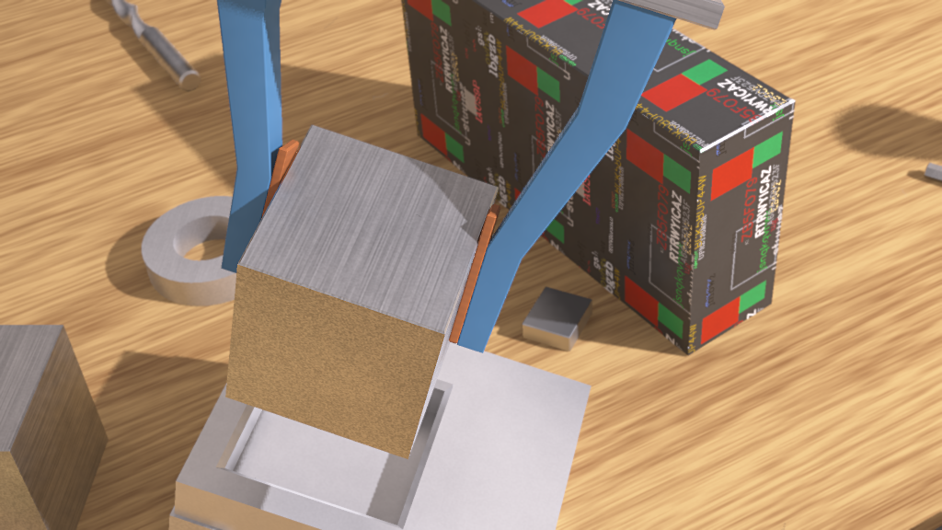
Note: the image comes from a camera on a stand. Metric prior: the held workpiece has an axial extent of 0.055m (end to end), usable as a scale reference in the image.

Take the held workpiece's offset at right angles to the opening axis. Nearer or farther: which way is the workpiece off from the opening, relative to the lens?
Nearer

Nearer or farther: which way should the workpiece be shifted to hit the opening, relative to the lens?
Farther

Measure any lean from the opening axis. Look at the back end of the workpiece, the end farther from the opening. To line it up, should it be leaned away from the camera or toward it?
Away

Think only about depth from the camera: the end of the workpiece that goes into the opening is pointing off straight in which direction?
Away from the camera

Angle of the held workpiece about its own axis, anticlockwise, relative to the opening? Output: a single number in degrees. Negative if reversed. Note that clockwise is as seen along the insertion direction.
0

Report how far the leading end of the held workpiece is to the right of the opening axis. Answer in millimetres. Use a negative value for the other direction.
-1.7

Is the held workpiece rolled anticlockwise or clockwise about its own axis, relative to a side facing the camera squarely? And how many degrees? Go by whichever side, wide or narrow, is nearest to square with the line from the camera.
9 degrees clockwise

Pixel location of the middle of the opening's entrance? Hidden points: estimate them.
(340, 423)

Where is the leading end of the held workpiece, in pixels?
(347, 356)

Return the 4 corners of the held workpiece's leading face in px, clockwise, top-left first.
(292, 261), (458, 318), (407, 460), (225, 398)

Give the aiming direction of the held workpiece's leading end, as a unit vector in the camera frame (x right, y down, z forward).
[-0.19, 0.63, 0.75]

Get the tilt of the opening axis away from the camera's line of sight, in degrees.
37

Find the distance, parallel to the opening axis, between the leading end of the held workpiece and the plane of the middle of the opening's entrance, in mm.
43.1 mm

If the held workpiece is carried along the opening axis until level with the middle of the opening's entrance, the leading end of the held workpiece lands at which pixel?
(329, 449)

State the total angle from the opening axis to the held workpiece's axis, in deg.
4
